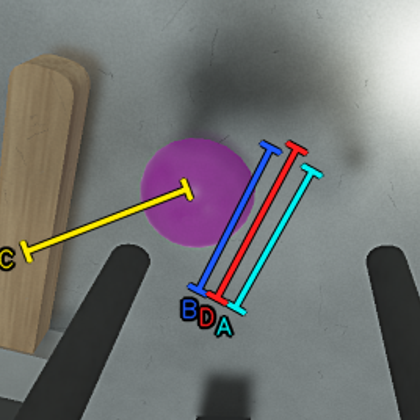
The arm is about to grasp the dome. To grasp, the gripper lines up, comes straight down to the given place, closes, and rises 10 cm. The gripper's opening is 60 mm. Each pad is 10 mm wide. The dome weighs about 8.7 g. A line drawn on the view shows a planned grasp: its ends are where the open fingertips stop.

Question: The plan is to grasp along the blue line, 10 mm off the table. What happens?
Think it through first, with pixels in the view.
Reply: Open fingertips: (198, 290) and (270, 147)
Way in: clear.
The fingers overlap it by 6 mm from their tips.
They meet a corner or a slope.
That's too steep for friction to hold.
Answer: It slips out as the fingers close.
